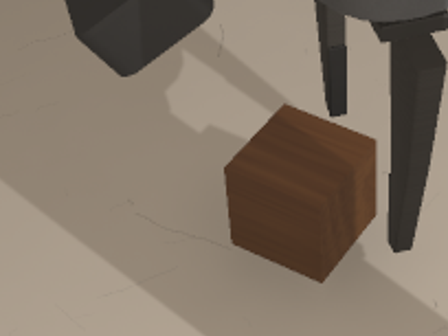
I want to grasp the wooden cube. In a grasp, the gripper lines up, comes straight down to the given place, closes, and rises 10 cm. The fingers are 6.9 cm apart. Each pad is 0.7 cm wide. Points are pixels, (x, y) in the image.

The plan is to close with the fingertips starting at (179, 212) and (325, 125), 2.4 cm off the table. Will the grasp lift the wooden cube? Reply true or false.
false
